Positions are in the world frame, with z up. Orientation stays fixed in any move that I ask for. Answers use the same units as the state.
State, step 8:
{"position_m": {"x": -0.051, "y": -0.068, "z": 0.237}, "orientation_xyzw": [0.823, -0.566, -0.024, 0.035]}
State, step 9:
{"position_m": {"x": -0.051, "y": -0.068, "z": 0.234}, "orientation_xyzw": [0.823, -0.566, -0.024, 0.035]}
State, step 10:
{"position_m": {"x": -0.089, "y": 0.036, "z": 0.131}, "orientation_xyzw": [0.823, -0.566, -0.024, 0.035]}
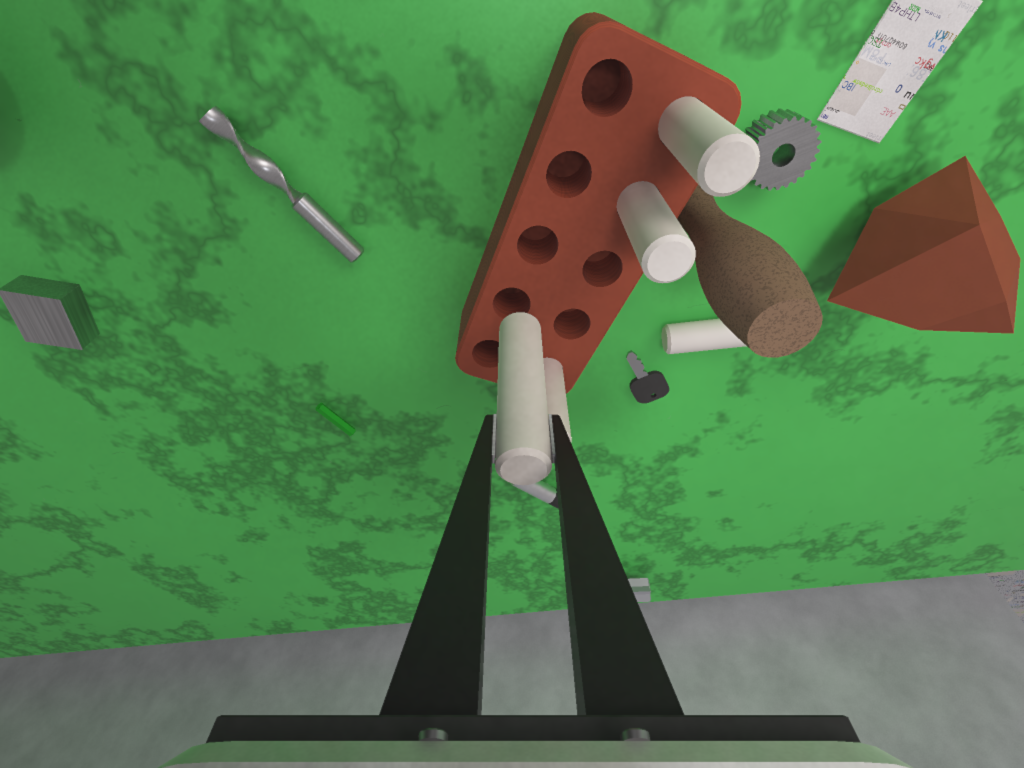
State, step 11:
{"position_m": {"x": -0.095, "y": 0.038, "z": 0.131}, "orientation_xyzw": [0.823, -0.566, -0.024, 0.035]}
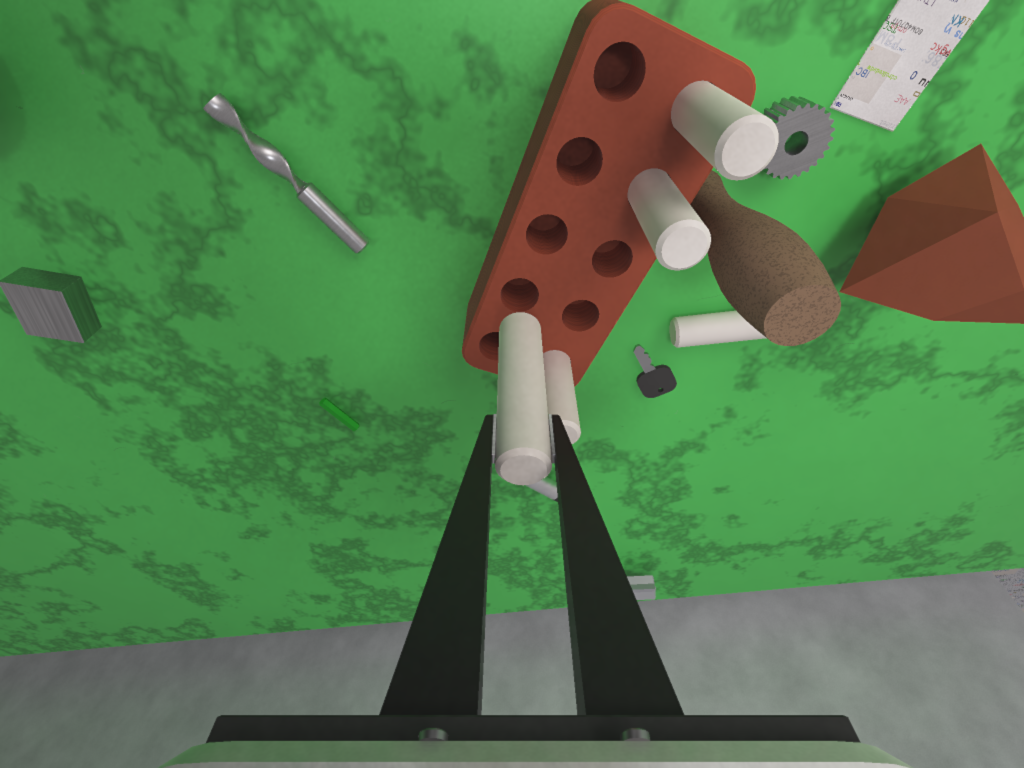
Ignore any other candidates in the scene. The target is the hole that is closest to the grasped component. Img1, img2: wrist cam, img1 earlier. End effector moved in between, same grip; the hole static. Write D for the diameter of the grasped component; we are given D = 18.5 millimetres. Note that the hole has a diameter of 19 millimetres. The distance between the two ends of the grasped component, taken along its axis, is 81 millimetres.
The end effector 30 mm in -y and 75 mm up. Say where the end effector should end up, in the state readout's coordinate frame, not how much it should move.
{"x": -0.095, "y": 0.008, "z": 0.206}
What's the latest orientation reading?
[0.823, -0.566, -0.024, 0.035]
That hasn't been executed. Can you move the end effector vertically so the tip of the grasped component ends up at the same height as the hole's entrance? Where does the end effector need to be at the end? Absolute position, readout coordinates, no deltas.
{"x": -0.095, "y": 0.038, "z": 0.103}
